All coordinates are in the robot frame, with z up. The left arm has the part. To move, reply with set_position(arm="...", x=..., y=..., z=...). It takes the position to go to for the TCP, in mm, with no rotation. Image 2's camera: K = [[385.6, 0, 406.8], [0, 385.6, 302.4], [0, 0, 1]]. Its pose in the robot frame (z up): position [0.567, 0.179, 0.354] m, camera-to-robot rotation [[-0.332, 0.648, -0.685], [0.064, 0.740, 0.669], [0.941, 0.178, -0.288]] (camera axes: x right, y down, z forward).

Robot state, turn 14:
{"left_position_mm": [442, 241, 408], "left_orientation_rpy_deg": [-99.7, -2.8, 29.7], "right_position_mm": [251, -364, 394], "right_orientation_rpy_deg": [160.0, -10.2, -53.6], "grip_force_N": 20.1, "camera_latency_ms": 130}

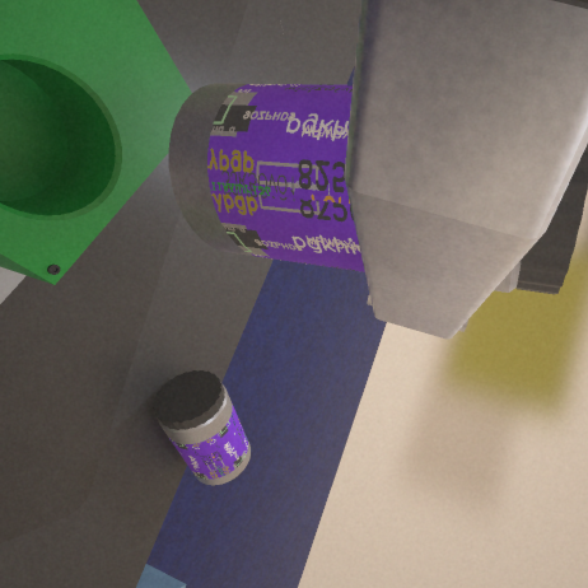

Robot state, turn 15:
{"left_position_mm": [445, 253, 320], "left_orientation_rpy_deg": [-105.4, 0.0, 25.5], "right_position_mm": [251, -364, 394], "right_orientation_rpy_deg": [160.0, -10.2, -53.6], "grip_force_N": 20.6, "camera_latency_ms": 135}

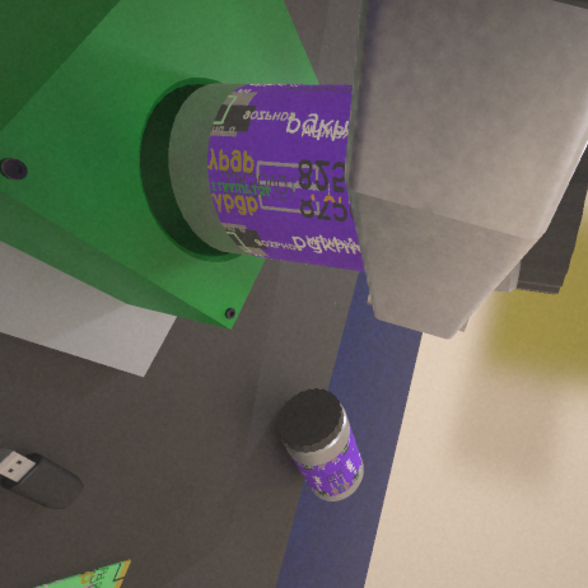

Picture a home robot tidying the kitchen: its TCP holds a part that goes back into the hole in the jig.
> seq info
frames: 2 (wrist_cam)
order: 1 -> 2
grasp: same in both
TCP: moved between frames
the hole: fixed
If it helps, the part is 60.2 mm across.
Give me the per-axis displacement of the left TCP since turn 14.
[3, 12, -88]
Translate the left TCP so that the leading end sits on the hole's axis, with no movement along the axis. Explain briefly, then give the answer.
Now at [445, 253, 320]
Move by [3, 0, 0]
x: 445 + 3 = 448
y: 253 + 0 = 253
z: 320 + 0 = 320
=> set_position(arm="left", x=448, y=253, z=320)
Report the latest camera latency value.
135 ms
